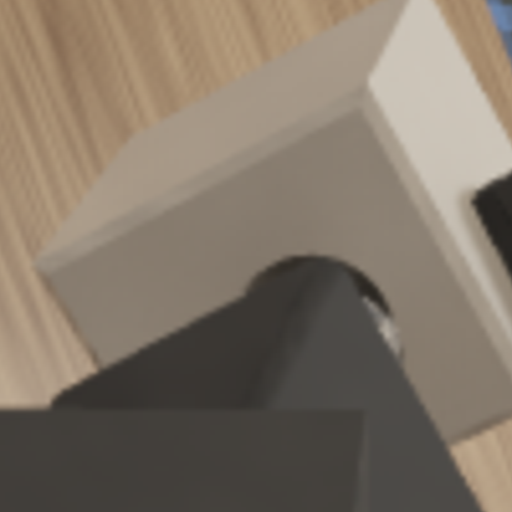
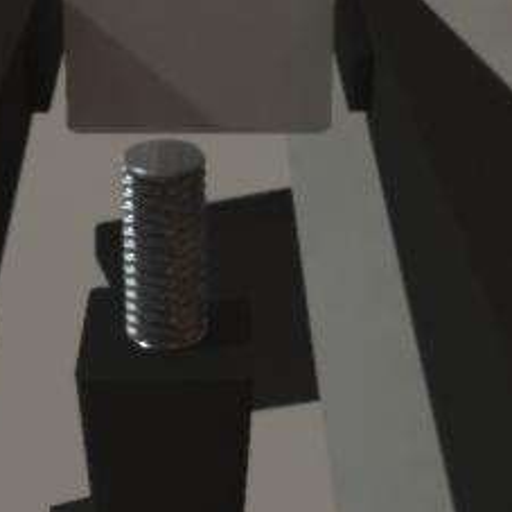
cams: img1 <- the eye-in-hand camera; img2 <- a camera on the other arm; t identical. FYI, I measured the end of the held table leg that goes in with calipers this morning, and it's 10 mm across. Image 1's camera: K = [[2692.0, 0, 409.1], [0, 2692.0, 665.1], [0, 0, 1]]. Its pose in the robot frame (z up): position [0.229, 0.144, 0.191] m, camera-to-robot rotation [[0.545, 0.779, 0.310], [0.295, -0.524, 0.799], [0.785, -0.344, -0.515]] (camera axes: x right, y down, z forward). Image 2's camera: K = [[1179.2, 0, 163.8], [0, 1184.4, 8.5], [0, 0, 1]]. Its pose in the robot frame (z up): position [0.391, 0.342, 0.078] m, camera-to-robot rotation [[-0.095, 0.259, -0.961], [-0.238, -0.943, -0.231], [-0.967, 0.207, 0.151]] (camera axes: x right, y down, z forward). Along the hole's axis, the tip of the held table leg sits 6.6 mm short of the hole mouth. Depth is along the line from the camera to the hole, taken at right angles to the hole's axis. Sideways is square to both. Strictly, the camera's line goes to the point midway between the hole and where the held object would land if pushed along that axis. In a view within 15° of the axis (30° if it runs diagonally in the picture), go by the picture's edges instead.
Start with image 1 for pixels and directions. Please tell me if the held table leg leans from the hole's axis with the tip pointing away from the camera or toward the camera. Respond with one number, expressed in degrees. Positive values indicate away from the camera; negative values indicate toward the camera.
+0.8
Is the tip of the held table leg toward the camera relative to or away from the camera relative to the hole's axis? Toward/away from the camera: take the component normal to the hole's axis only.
toward
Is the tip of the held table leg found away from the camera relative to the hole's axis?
no
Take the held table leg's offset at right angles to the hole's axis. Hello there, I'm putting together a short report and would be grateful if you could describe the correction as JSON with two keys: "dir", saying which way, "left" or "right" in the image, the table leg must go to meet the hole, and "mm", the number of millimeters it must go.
{"dir": "left", "mm": 2}
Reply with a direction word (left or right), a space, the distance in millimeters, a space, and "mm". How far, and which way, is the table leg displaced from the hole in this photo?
right 2 mm
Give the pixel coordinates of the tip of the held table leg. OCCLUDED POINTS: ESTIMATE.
[332, 356]
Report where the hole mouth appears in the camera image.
[314, 333]
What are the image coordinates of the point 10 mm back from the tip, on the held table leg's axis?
[307, 405]
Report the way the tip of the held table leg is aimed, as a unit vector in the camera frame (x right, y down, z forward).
[0.13, -0.41, 0.90]
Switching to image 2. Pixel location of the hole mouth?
[181, 98]
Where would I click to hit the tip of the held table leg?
[162, 154]
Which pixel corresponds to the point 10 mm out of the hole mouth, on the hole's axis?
[182, 181]
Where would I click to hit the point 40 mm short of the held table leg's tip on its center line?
[169, 454]
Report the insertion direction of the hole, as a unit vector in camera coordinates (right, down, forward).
[-0.01, -0.97, -0.26]
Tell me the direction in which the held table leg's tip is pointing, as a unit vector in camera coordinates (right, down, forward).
[-0.02, -0.96, -0.29]
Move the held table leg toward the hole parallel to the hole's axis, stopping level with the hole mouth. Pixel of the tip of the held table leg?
[162, 99]
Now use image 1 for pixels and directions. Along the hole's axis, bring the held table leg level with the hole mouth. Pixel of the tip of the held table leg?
[345, 325]
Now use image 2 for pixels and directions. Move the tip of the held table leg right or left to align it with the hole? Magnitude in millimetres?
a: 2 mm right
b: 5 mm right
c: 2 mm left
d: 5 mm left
a
